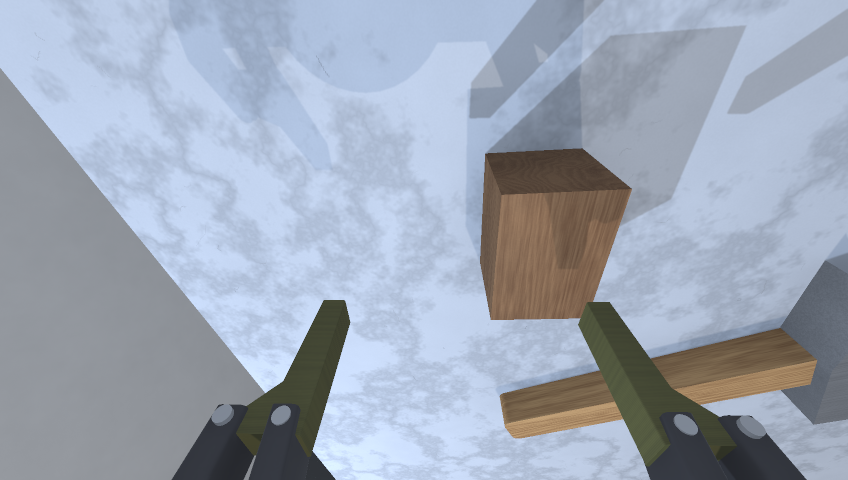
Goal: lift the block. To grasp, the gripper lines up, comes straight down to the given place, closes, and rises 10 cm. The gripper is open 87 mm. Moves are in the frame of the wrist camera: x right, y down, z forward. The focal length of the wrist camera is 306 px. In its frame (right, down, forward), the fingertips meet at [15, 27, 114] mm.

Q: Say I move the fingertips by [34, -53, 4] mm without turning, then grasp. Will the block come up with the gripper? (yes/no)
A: yes

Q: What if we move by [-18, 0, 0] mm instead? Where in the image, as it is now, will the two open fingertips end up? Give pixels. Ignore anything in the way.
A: [299, 311] and [532, 314]

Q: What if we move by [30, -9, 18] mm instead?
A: [426, 280] and [631, 281]

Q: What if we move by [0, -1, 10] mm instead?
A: [354, 302] and [568, 304]

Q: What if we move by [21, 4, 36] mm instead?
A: [408, 303] and [587, 304]
